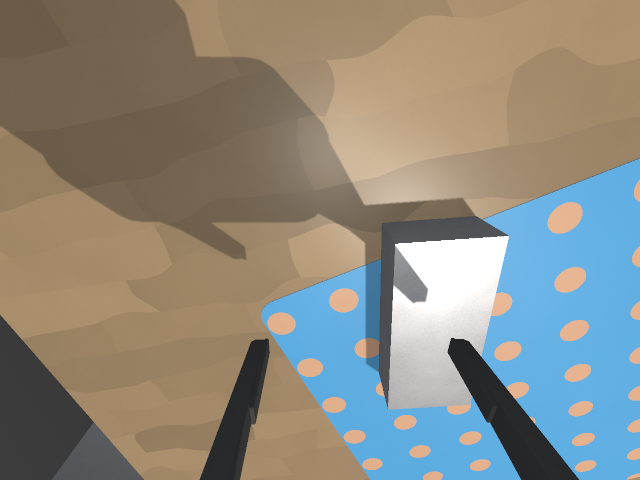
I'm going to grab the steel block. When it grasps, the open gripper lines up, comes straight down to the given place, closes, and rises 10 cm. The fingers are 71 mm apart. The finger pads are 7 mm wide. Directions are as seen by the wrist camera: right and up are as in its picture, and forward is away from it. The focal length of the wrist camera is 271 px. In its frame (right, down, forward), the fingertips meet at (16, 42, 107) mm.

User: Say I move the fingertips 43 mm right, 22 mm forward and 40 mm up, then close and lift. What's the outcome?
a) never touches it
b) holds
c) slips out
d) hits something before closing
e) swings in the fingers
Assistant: e
